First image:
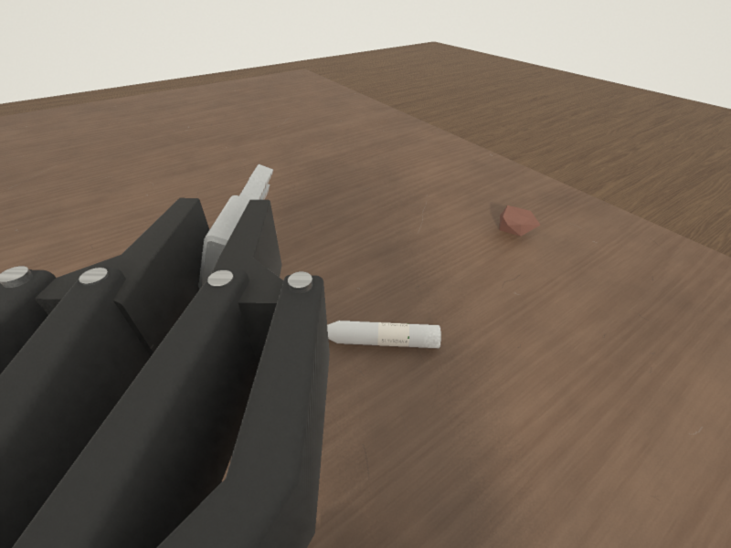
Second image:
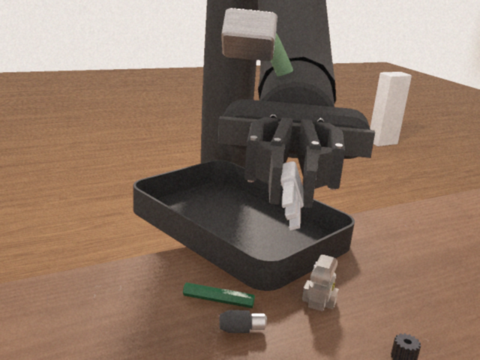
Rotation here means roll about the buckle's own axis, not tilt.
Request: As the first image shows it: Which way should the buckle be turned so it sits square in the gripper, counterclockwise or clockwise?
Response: counterclockwise
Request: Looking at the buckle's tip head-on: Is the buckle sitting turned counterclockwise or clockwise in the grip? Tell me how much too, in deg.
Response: counterclockwise, 21.2 degrees
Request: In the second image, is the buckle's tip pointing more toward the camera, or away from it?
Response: toward
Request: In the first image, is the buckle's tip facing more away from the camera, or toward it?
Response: away
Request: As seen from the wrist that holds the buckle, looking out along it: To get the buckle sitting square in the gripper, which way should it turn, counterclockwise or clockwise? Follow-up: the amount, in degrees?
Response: counterclockwise, 21.2 degrees
